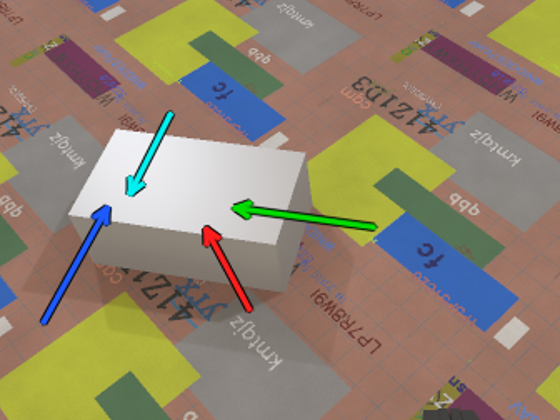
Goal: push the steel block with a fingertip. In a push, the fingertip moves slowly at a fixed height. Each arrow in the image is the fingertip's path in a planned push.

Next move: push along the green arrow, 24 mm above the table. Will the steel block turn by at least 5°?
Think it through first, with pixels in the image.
The push goes from (373, 227) to (235, 208).
In the image, it goes mostly left.
The center of mass is at (198, 208). Projected to the push's height, it's at (196, 203).
The push's line passes through the center of mass.
Pushing left, through the center of mass, slides it with almost no turn.
Answer: No
